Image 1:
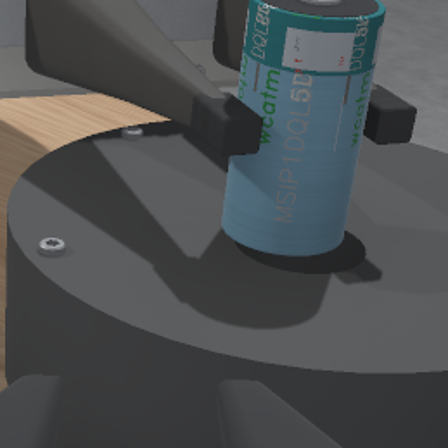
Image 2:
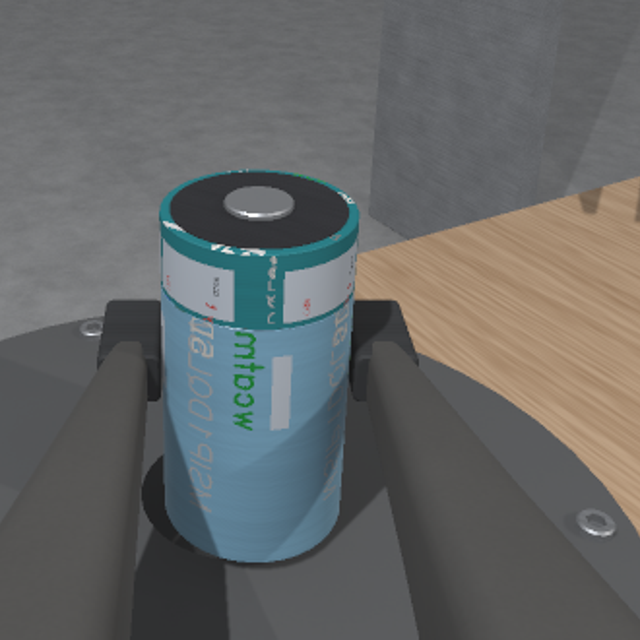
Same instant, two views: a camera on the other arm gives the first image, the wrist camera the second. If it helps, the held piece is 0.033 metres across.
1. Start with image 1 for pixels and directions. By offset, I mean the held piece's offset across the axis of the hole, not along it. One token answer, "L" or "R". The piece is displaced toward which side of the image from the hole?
L
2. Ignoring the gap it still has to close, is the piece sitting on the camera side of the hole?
No
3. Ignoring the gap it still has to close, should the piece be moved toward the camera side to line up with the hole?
Yes
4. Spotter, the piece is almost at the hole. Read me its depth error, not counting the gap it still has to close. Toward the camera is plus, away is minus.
-2.3 mm
